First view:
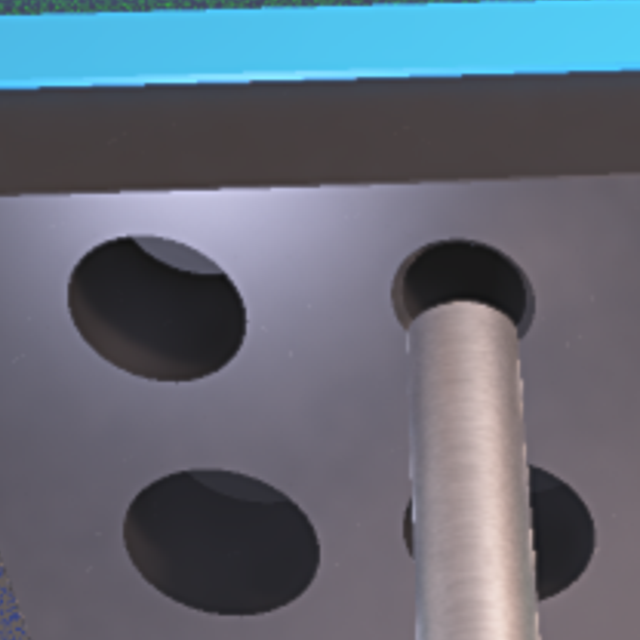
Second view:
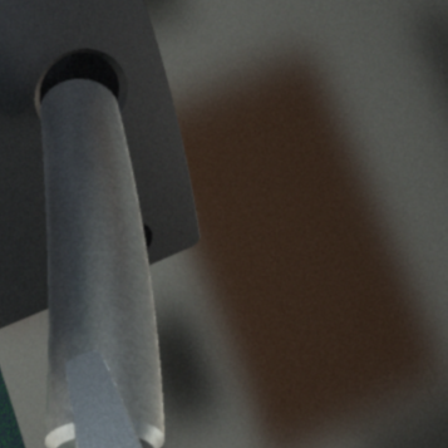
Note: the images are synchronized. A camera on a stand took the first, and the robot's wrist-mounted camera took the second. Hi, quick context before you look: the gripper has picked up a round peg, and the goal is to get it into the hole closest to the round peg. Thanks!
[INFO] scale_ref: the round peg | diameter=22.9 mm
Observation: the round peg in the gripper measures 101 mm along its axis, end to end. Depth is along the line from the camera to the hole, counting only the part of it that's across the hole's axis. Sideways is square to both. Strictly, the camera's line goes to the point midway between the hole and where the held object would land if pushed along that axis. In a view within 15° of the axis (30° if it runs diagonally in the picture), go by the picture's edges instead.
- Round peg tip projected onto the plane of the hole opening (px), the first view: (464, 315)
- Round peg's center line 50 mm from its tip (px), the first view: (472, 529)
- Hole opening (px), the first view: (463, 300)
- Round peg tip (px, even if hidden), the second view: (78, 107)
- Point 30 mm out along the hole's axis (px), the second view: (122, 143)
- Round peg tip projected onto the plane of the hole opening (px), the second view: (71, 99)
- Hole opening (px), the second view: (82, 95)
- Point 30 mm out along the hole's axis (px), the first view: (450, 383)
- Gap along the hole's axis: 6 mm
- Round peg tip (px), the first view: (461, 331)

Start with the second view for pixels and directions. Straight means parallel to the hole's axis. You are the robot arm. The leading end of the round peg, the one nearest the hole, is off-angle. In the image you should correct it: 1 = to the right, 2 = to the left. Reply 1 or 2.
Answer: 2

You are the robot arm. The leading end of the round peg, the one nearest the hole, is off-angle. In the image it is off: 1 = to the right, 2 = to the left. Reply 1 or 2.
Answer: 1
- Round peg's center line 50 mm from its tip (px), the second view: (95, 238)

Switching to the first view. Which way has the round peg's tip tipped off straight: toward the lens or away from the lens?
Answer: Toward the lens, by 15°.
